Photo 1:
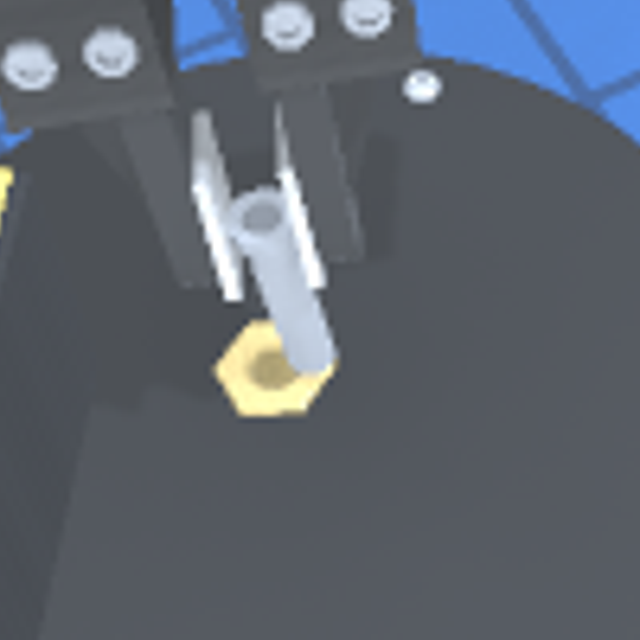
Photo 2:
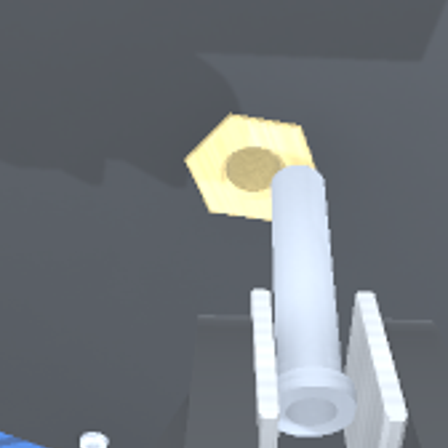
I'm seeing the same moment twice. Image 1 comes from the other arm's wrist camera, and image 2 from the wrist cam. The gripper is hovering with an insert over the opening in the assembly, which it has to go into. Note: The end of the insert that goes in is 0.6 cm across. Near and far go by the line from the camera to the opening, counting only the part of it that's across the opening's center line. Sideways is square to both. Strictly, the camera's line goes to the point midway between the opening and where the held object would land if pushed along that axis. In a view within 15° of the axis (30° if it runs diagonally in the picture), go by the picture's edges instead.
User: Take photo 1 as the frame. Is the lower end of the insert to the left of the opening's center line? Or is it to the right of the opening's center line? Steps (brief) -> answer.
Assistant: Tip at [311, 355], opening at [274, 364]
Gap along the axis ≈ 1.3 mm
Pushed straight in, it lands at [313, 360]
Its miss has a component of 38.4 px to the right
Scale that way ≈ 8.02 px/mm
Offset = 38.4 / 8.02 = 4.8 mm
Final answer: Right

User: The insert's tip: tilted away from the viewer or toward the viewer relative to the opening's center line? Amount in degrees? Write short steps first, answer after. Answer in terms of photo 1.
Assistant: If it were straight, the insert would be seen about 35° from end-on
It's seen about 33° from end-on
Its tail end leans 35 - 33 = 2° toward the viewer, so its tip points away from the viewer
Final answer: Away, 2 degrees

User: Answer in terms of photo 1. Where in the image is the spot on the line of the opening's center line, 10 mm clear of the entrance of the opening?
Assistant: [257, 320]

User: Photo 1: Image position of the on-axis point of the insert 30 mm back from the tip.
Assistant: [261, 218]

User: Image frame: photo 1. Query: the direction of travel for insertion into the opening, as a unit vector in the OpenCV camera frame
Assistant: [0.03, 0.53, 0.85]

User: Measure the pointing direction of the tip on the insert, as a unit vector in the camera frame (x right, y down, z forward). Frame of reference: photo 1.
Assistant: [0.03, 0.50, 0.86]

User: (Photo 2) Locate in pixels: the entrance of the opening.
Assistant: [253, 174]

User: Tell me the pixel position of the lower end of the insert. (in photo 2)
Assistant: [297, 185]

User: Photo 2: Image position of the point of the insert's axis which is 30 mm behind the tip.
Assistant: [311, 411]

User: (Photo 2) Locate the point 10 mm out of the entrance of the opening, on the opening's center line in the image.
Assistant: [254, 234]

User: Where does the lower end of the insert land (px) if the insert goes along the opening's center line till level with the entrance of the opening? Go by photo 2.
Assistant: [296, 178]

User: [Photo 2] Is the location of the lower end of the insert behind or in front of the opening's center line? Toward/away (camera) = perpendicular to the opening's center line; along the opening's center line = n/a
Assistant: Behind
